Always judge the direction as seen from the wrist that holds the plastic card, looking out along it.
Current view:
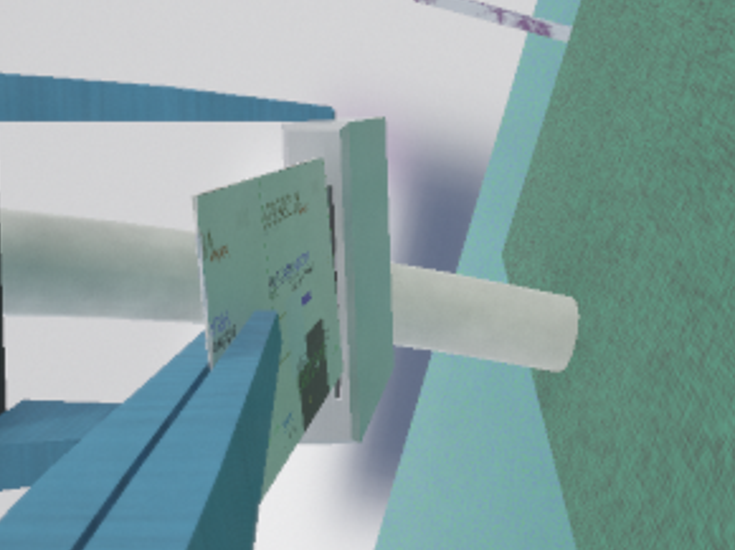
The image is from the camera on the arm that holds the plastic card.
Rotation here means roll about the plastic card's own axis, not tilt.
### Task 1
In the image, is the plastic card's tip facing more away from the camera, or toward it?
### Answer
Away
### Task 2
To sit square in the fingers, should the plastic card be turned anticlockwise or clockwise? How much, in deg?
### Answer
Clockwise, 3 degrees
